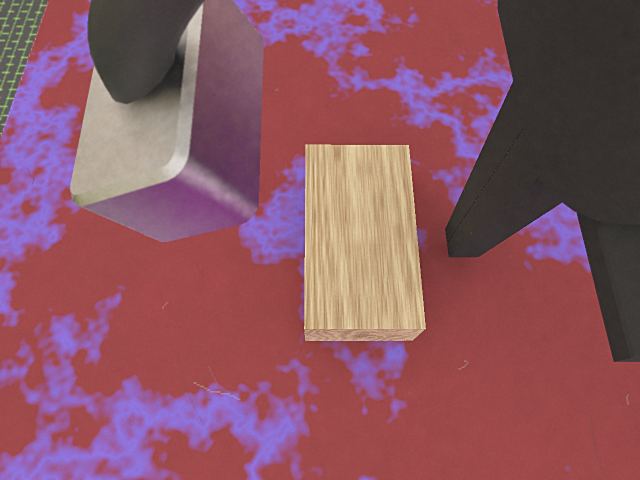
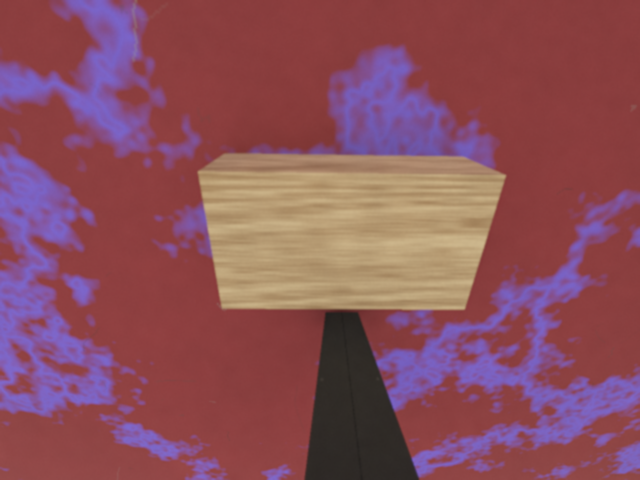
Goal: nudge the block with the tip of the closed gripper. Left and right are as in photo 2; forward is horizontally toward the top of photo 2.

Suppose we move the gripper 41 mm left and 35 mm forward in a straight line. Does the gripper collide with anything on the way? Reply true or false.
true
